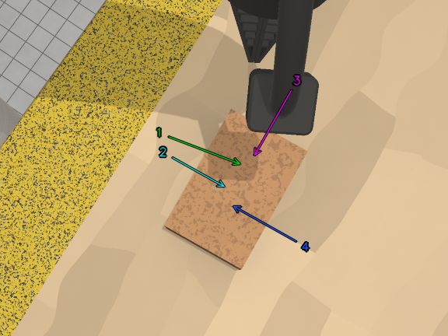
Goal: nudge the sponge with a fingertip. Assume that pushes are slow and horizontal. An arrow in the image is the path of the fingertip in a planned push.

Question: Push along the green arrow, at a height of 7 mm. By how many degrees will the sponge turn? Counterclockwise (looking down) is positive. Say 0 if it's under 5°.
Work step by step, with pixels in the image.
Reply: The push goes from [168, 136] to [239, 163].
In the image, it goes mostly right.
The center of mass is at [235, 191].
The push's line passes above the center of mass.
Pushing right, above the center of mass, turns it clockwise.
Answer: -25
